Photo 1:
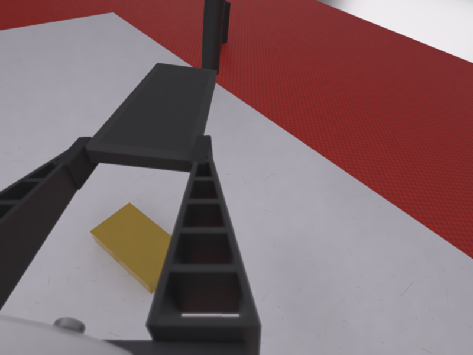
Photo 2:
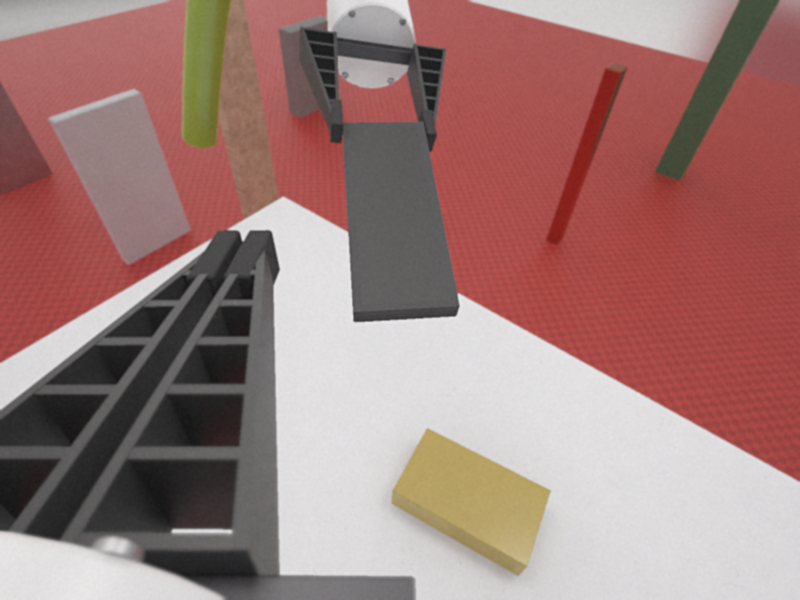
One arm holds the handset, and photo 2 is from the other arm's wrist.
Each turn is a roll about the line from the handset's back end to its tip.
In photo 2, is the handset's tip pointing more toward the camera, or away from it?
toward
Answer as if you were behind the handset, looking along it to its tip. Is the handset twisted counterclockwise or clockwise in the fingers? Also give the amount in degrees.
clockwise, 8 degrees
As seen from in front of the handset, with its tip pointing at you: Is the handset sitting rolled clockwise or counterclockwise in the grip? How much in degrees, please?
counterclockwise, 8 degrees
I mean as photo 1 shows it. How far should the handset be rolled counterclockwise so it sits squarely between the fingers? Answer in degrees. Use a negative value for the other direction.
8
